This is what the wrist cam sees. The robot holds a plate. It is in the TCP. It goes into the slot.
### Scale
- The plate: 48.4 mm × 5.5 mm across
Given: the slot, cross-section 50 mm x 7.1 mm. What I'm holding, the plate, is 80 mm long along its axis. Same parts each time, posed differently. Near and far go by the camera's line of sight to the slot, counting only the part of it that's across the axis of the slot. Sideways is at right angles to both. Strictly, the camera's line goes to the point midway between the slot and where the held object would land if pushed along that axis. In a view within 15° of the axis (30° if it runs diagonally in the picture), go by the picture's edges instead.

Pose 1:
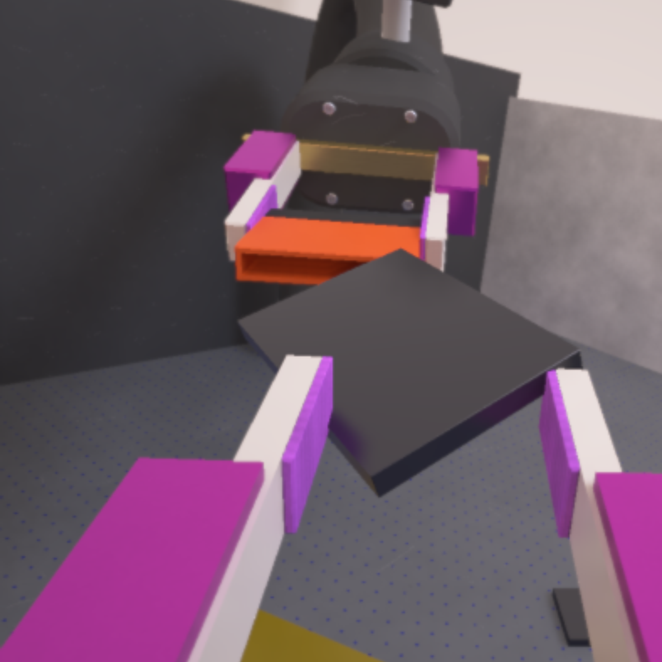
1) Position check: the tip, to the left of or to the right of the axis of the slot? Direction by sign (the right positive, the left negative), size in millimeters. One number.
2.6
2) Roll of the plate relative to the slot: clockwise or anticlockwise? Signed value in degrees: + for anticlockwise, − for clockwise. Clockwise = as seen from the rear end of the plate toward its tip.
18.3
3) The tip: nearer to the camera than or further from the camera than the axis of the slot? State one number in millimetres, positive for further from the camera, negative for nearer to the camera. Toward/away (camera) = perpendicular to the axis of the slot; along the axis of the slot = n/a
-4.0
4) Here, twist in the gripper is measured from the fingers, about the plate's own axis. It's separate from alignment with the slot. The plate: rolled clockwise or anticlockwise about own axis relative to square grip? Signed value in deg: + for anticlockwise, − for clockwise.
19.2
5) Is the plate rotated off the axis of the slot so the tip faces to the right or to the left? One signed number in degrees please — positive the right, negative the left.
-27.1
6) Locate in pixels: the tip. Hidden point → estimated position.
(326, 290)

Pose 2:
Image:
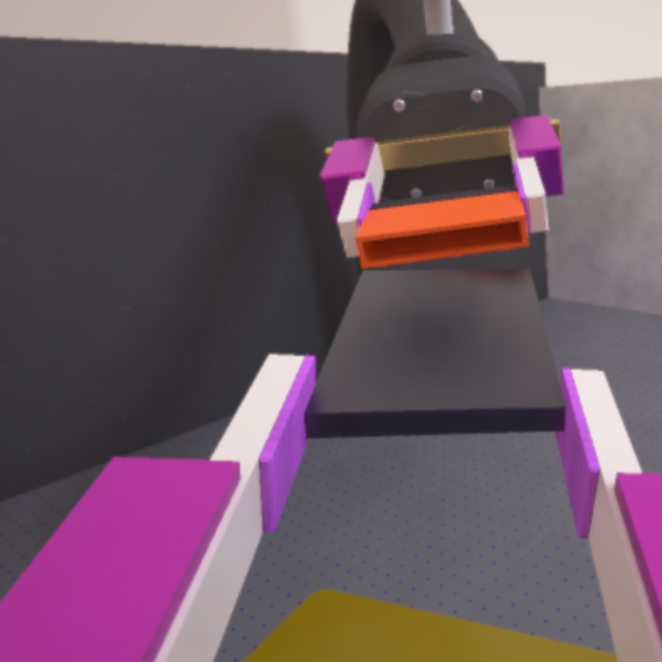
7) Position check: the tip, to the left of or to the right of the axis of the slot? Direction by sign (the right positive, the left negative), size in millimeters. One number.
2.2
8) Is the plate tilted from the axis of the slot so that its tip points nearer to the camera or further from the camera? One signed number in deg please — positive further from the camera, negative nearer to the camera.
0.0
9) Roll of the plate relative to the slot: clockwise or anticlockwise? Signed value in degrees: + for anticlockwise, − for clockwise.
-7.9
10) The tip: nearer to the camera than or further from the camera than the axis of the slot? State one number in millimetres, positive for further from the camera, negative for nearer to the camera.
5.3
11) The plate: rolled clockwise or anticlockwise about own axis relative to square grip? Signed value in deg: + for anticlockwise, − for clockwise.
4.5
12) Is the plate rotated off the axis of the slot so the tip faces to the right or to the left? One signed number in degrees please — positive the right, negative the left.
0.0
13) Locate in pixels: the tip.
(447, 278)

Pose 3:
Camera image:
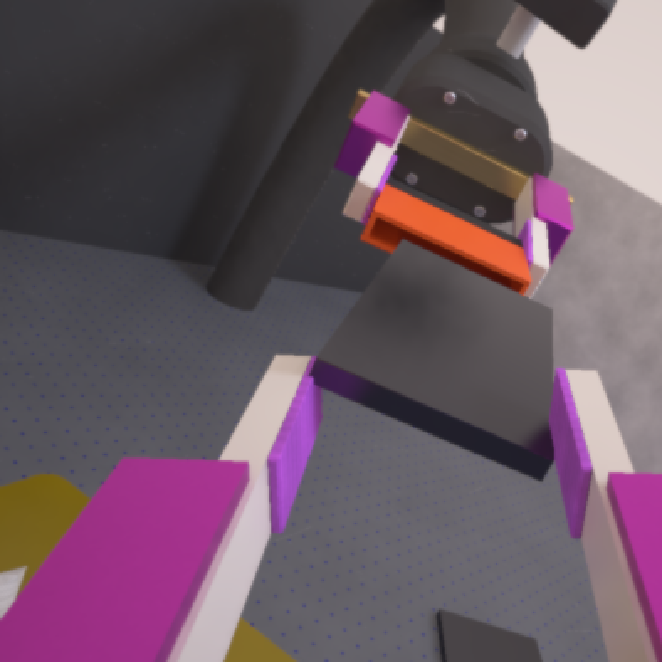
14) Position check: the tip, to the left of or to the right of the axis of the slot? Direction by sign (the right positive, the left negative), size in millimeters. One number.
8.3
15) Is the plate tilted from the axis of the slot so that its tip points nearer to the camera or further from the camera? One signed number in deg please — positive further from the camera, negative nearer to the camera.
1.9
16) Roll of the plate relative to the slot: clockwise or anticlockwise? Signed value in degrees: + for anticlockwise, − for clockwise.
1.4
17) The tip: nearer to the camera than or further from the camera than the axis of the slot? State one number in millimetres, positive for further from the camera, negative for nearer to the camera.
1.5
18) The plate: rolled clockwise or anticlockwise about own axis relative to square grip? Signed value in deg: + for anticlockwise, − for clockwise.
-20.3
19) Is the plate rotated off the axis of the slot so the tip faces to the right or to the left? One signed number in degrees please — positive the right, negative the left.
6.6
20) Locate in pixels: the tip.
(475, 282)
